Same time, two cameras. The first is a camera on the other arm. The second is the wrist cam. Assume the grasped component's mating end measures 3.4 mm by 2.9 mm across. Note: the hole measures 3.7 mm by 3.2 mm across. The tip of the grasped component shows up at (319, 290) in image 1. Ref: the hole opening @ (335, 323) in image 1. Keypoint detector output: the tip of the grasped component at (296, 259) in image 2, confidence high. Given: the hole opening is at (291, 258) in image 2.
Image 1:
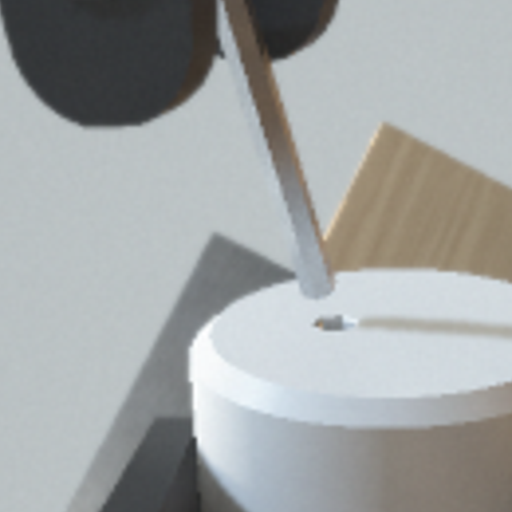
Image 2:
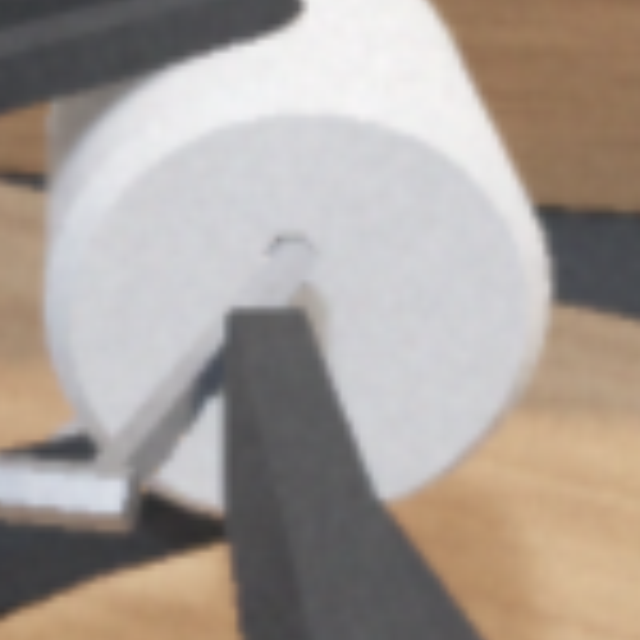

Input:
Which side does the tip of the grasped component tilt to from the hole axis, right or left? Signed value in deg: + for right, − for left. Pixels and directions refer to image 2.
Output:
17
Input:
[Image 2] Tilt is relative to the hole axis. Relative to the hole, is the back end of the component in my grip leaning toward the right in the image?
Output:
No
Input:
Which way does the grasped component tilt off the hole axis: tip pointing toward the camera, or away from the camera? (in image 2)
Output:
away
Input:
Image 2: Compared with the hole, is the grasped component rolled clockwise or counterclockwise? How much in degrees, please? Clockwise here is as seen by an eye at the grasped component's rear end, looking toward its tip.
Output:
Unclear from this view: probably between 18° clockwise and 14° counterclockwise. A closer look or another angle would help.
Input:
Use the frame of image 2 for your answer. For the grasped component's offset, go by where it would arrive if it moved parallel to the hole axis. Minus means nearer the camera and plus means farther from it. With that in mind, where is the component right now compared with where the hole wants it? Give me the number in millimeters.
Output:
-1.4 mm
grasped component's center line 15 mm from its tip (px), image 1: (276, 149)
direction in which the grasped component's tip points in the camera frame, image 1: [0.21, 0.76, 0.61]
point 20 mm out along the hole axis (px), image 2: (322, 394)
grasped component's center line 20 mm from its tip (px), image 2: (219, 353)
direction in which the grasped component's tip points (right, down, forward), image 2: [0.39, -0.24, 0.89]
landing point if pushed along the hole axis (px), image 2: (291, 240)
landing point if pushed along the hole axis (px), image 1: (320, 322)
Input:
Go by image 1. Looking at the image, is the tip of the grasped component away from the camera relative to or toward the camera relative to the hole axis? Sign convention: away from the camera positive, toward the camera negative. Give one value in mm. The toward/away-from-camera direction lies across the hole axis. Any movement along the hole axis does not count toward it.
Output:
0.4
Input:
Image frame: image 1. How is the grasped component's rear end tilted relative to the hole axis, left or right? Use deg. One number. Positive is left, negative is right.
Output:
13
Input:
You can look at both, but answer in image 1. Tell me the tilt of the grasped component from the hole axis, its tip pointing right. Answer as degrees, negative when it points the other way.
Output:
13
